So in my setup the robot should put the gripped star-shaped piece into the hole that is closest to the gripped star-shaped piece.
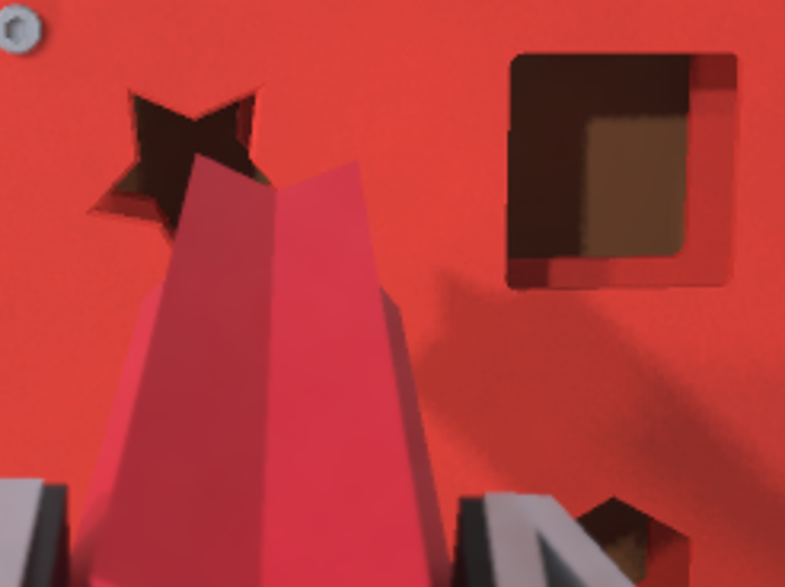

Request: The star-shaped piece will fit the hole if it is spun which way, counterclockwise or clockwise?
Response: counterclockwise

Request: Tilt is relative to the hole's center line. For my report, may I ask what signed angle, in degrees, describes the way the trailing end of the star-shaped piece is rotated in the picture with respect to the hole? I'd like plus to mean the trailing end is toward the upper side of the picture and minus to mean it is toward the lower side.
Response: -2.8°

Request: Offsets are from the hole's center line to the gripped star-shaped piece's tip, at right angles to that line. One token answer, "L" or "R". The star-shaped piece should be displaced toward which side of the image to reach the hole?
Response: L

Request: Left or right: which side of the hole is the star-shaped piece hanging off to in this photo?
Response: right

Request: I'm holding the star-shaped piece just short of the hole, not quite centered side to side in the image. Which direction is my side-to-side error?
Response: Rightward.

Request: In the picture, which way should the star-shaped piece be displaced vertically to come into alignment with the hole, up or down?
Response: Down

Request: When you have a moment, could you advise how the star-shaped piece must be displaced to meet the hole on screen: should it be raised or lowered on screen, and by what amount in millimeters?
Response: Lowered, 1.5 mm

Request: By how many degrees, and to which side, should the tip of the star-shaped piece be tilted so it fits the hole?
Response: 6.5° to the left

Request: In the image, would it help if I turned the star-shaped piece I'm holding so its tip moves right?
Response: No
